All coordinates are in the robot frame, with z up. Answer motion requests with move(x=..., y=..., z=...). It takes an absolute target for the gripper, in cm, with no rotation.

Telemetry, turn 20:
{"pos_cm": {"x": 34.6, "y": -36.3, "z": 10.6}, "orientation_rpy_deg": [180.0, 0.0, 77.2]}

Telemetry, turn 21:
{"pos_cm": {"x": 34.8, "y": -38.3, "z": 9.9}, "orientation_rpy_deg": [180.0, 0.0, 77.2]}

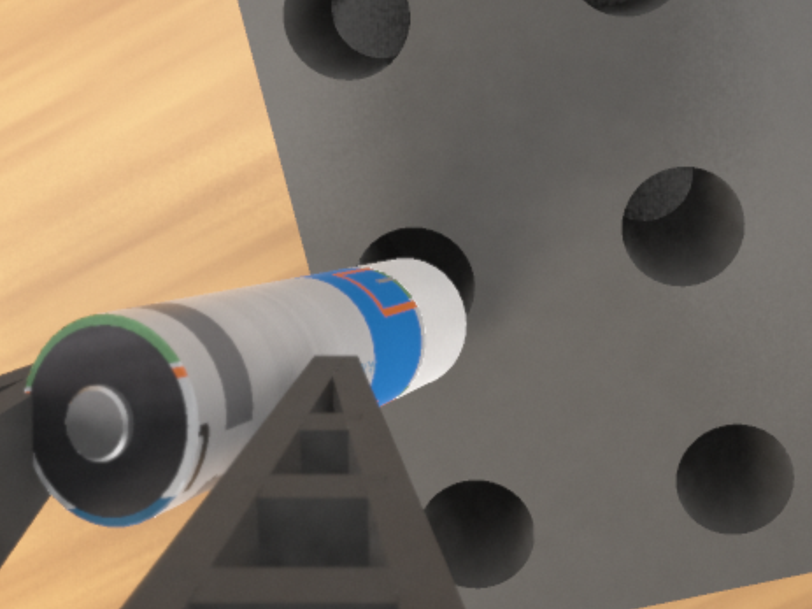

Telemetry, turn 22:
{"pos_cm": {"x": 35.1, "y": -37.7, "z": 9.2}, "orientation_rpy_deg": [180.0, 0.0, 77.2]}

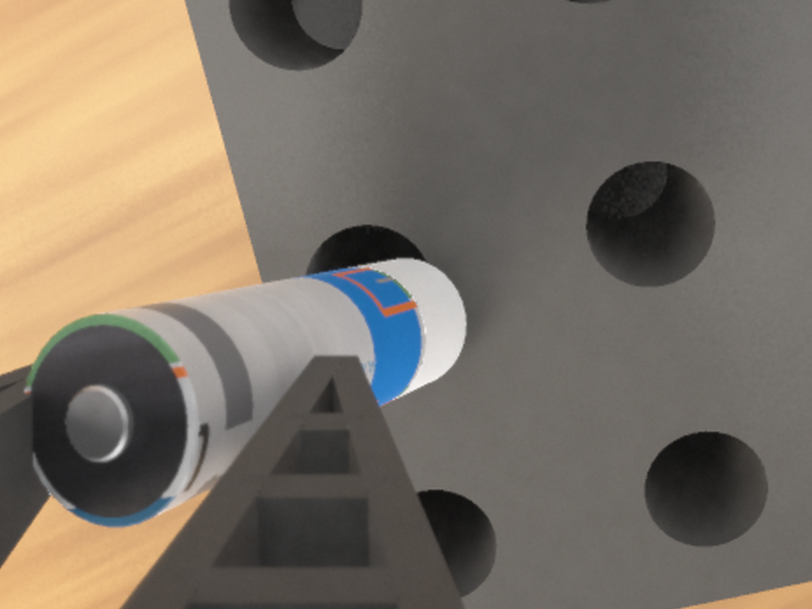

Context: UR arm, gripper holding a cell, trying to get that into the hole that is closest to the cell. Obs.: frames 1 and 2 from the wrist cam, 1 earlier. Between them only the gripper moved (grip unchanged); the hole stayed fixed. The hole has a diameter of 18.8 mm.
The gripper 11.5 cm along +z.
move(x=35.1, y=-37.7, z=20.7)

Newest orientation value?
[180.0, 0.0, 77.2]

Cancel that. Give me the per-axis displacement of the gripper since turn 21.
{"x": 0.3, "y": 0.6, "z": -0.7}
